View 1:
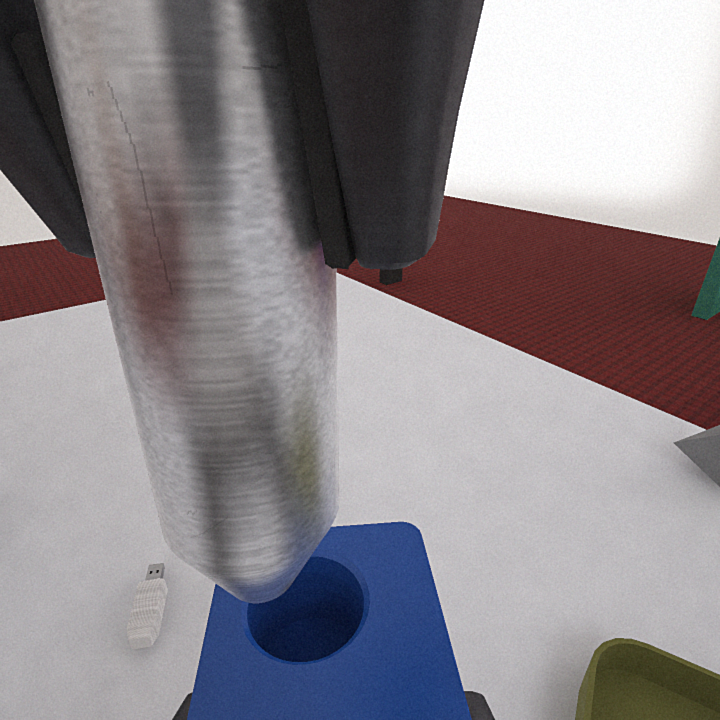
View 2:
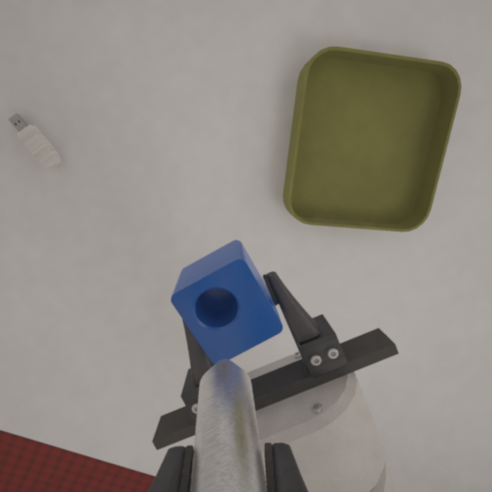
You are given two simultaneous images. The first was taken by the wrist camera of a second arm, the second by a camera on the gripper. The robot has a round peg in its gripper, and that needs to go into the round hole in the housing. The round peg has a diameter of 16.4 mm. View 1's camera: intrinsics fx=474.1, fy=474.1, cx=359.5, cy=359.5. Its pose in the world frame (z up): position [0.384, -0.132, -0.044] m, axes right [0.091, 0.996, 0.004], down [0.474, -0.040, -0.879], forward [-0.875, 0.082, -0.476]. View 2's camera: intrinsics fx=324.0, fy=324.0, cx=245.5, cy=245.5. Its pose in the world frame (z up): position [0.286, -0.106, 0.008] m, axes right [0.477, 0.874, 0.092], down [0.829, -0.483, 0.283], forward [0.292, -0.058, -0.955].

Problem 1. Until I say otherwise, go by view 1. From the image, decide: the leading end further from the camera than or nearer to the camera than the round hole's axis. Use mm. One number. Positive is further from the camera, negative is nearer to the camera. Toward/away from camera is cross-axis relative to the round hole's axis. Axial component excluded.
-12
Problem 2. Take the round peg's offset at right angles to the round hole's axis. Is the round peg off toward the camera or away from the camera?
toward the camera
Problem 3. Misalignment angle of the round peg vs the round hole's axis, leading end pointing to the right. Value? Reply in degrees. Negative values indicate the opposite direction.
-1
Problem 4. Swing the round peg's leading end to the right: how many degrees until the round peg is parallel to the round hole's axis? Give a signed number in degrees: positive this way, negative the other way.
+1
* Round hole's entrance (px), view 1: (305, 599)
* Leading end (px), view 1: (261, 573)
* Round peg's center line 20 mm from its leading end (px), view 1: (242, 409)
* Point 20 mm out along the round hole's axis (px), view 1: (297, 494)
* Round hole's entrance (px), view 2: (216, 309)
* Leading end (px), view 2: (224, 367)
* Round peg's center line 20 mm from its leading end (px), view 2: (226, 411)
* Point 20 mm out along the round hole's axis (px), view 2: (215, 335)
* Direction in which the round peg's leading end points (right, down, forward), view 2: [-0.08, -0.25, 0.97]
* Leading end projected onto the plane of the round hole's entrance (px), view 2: (224, 336)
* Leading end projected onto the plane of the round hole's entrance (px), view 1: (278, 689)
